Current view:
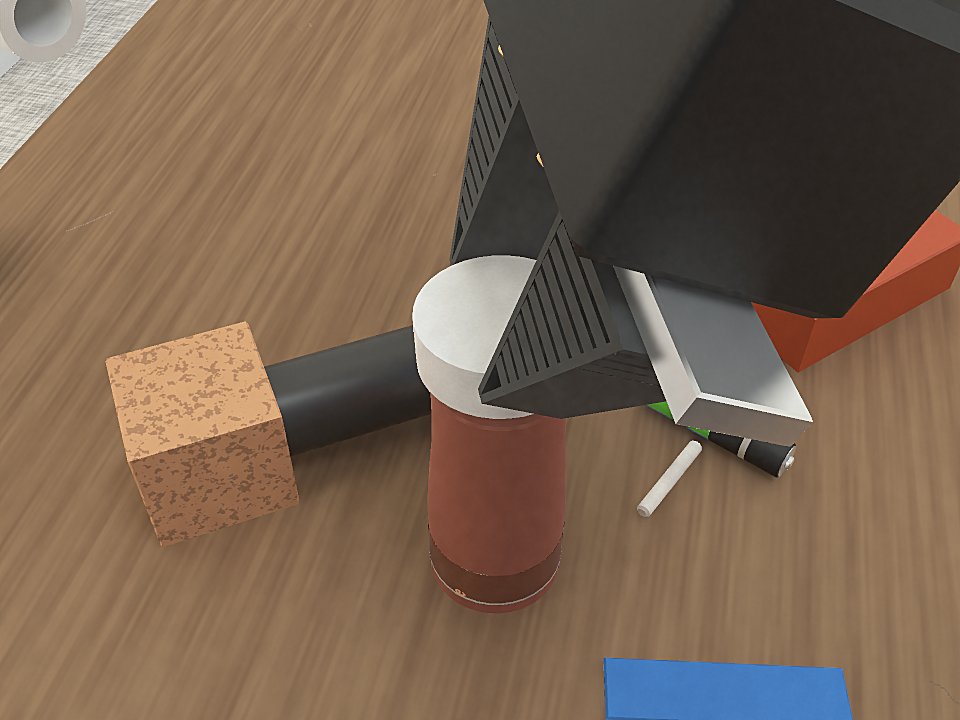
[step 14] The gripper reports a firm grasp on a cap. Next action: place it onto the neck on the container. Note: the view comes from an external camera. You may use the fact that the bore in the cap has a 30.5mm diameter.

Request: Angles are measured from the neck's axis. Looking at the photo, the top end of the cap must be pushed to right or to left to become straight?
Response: right
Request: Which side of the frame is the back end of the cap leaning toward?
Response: Left
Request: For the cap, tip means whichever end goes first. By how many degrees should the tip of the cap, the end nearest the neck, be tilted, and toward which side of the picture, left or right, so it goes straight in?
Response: 2° to the left
